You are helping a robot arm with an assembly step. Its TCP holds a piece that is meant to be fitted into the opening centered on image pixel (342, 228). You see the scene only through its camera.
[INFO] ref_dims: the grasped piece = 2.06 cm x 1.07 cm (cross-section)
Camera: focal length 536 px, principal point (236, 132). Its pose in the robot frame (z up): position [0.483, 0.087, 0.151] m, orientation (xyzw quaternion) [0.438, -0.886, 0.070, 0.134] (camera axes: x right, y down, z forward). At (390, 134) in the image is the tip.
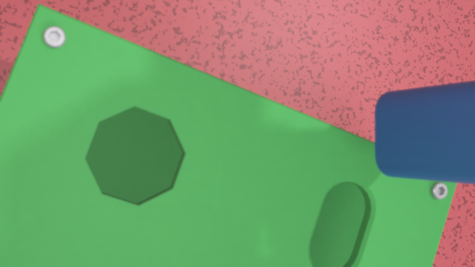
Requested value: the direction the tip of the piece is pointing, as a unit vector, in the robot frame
[0.06, 0.10, -0.99]
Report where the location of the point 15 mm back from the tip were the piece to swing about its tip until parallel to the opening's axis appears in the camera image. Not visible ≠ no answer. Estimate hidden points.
(431, 133)
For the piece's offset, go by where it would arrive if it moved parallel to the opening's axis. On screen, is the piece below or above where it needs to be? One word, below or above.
above
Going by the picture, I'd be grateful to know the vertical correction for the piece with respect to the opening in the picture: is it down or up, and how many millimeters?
Down, 24 mm
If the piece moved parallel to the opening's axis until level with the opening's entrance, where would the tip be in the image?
(375, 134)
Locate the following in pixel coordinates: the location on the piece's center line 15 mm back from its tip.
(437, 133)
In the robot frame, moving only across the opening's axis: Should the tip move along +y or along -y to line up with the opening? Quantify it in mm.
21 mm +y
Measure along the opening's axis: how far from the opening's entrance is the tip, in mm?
7 mm
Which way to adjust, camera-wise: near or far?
Near.
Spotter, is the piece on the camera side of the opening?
No
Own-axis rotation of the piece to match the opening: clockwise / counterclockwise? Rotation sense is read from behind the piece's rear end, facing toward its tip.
clockwise
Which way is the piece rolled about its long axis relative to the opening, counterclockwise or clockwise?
counterclockwise
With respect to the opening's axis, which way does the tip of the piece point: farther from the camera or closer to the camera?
closer
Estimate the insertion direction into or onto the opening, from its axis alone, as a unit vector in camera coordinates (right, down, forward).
[-0.30, 0.01, 0.95]
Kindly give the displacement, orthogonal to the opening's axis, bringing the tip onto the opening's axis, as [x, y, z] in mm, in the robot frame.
[-12.9, 21.5, 0.0]
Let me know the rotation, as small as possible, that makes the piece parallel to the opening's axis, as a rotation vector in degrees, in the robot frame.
[-6, 4, 0]
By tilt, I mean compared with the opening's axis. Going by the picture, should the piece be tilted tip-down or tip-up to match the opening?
tip-up
